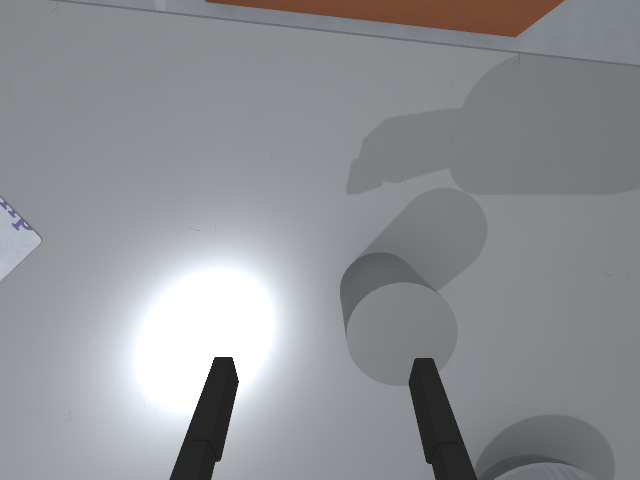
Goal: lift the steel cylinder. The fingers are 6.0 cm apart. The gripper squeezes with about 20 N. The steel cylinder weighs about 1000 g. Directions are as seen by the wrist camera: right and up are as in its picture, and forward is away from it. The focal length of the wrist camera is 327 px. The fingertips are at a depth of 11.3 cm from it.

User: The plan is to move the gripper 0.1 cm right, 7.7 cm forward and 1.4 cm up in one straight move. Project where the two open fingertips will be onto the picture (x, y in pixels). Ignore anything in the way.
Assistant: (271, 292) and (375, 293)

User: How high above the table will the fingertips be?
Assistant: 2.3 cm

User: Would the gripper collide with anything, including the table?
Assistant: Yes

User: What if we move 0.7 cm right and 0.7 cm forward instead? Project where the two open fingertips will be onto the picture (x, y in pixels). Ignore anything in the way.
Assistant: (260, 362) and (425, 363)

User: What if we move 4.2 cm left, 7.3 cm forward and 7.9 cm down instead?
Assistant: (196, 458) and (301, 459)
